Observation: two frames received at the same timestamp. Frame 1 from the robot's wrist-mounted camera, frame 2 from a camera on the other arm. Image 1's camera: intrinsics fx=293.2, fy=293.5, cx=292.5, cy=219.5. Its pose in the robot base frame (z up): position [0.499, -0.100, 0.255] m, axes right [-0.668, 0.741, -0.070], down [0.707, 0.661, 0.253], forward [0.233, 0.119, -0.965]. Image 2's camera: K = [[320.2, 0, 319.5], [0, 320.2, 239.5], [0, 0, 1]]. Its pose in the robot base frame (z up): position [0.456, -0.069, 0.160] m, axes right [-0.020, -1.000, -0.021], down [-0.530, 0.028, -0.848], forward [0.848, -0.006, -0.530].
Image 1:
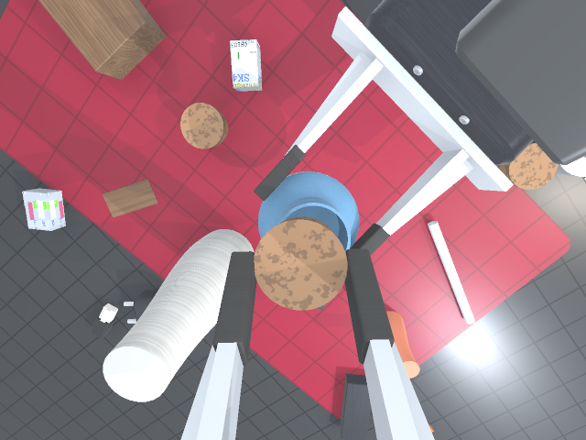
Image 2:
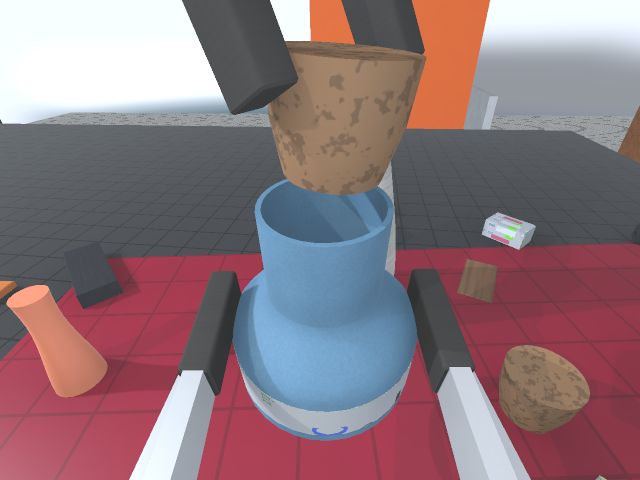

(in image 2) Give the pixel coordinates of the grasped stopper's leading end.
[332, 171]
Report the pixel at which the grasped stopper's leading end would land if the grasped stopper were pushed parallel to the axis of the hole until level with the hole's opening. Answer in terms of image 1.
[303, 243]
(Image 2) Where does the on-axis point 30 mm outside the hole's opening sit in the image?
[323, 75]
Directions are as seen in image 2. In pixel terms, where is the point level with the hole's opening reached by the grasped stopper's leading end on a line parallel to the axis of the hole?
[332, 195]
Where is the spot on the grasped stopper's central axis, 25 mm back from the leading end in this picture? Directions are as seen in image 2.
[342, 60]
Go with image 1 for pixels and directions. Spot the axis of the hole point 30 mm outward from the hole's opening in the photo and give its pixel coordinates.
[318, 259]
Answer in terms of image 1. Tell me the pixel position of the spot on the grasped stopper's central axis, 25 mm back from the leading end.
[300, 264]
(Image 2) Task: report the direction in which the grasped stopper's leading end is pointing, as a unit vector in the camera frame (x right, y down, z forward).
[-0.06, 0.81, 0.58]
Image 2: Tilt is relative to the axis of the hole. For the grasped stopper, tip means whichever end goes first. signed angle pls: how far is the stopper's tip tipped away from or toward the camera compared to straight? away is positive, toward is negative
-3°
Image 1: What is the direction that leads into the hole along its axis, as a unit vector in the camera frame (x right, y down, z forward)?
[0.01, -0.17, 0.99]
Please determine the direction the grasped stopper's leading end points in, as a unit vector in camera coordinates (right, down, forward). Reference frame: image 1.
[0.09, -0.15, 0.98]
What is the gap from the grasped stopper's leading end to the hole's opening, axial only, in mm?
7 mm
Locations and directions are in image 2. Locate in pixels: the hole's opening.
[324, 203]
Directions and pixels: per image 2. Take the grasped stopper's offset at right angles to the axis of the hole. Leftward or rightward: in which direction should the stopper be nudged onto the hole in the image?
Leftward
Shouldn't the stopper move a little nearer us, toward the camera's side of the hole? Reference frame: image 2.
Yes
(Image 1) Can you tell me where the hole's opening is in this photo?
[313, 240]
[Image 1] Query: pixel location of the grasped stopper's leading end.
[303, 247]
